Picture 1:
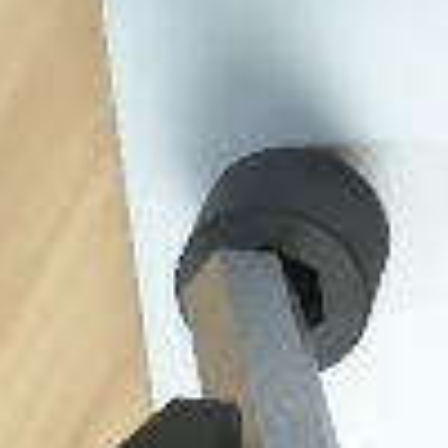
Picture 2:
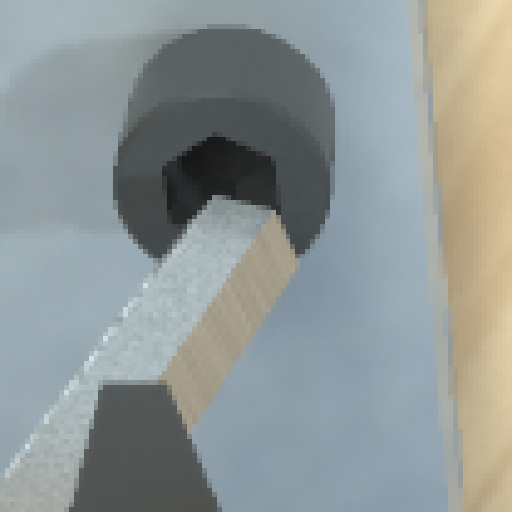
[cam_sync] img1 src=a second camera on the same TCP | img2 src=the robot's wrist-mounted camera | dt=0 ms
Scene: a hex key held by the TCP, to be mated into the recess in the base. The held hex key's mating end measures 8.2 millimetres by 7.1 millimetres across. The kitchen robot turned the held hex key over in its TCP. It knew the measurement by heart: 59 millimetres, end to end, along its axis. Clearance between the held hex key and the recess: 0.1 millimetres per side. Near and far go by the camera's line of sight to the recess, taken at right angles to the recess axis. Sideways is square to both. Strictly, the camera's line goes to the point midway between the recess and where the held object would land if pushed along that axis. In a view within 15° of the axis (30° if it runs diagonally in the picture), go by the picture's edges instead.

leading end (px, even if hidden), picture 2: (242, 245)
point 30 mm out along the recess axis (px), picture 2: (187, 424)
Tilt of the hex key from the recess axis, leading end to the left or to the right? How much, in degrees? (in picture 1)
14° left
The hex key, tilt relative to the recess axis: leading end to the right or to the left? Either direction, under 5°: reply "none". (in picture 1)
left
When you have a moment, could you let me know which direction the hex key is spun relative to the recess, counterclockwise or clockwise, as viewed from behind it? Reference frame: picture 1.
Counterclockwise
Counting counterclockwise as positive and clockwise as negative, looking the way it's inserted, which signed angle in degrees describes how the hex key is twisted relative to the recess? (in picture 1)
19°
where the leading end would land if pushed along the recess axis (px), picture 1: (250, 270)
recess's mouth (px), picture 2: (221, 191)
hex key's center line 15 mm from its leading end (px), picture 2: (160, 364)
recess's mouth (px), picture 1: (272, 296)
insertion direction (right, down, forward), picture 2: [0.00, -0.52, 0.85]
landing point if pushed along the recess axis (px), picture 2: (245, 218)
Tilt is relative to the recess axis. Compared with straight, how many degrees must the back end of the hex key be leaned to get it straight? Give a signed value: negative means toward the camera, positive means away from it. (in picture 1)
+8°
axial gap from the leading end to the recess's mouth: 3.9 mm
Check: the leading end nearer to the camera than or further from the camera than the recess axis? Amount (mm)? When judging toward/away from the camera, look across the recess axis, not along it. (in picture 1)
1.4 mm nearer
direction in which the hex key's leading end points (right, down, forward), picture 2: [0.28, -0.54, 0.80]
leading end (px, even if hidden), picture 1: (240, 294)
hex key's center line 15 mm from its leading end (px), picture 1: (262, 387)
